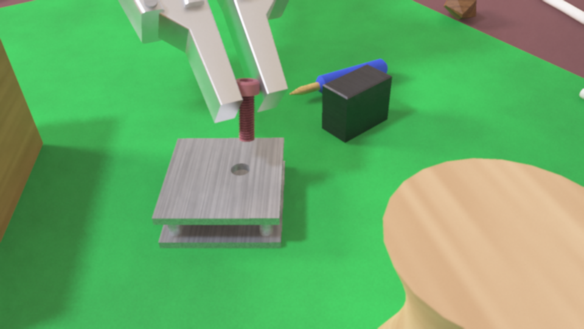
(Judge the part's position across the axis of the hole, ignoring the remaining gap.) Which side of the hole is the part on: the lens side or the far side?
the lens side
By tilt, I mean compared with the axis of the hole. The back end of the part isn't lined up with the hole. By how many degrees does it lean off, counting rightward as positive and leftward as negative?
+5.1°
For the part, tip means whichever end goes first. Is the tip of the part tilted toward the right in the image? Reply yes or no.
no
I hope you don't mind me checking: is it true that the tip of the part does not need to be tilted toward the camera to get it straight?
Yes
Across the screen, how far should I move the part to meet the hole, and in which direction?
3.6 mm to the left
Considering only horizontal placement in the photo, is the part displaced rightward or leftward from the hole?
It's displaced rightward.
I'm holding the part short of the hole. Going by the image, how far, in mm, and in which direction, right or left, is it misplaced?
3.6 mm, right
